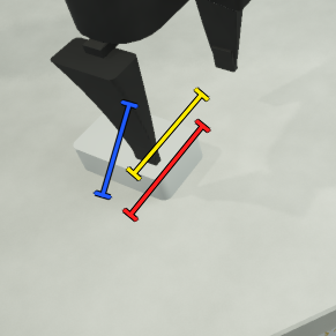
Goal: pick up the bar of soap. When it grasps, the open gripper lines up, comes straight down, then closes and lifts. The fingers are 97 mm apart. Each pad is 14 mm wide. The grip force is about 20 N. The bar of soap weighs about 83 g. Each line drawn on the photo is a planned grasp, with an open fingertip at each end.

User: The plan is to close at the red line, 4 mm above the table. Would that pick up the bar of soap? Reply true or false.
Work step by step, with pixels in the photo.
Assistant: Open fingertips: (130, 214) and (202, 125)
Way in: clear.
The fingers overlap it by 20 mm from their tips.
Width at the pads: 52 mm
Once gripped, the pads press on it head-on.
Weight: about 83 g
Center of mass: (139, 150), 26 mm horizontally from the middle of where it's gripped
The pads can hold that.
Answer: true
